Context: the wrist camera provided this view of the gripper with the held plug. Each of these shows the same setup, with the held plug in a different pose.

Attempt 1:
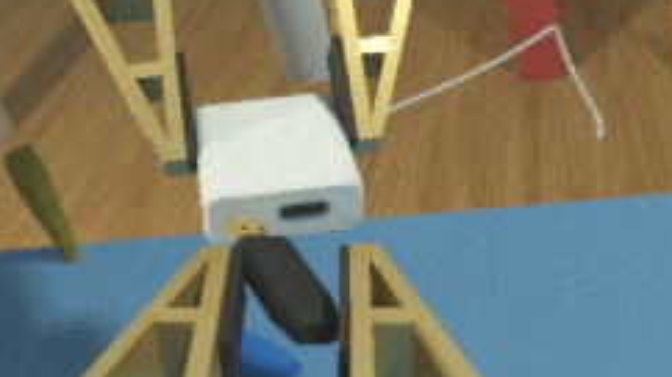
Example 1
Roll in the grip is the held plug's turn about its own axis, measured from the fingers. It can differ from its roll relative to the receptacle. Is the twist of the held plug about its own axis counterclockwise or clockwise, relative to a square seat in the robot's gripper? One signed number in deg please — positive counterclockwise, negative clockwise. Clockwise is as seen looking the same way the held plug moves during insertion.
-29
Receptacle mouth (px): (304, 210)

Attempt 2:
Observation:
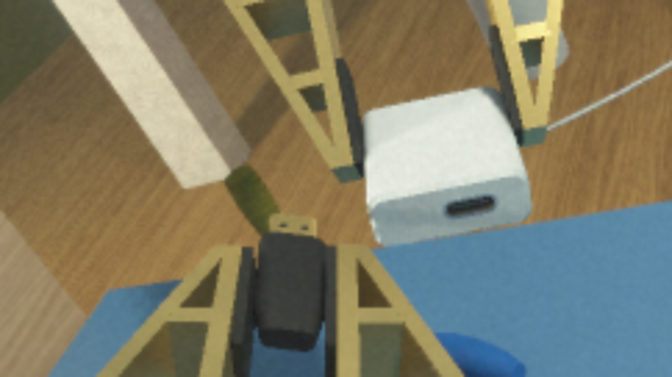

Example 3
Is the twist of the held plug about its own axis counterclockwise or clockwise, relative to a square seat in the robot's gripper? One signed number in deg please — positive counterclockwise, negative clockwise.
-10
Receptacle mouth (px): (470, 206)
